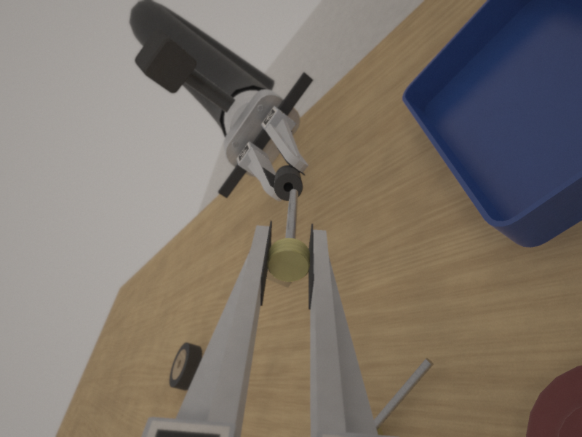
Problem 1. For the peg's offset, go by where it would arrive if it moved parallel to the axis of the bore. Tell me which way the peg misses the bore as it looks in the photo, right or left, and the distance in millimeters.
Right, 2.5 millimeters
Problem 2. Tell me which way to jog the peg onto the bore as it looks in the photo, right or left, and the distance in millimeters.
Left, 2.5 millimeters
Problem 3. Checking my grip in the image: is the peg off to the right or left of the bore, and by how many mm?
Right, 2.5 mm
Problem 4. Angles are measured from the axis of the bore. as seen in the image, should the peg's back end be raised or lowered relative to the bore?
it should be raised.
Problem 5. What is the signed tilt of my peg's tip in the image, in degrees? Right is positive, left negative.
4°
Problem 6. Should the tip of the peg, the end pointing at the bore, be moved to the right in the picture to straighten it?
No
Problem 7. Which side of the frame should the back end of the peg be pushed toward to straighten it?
Right
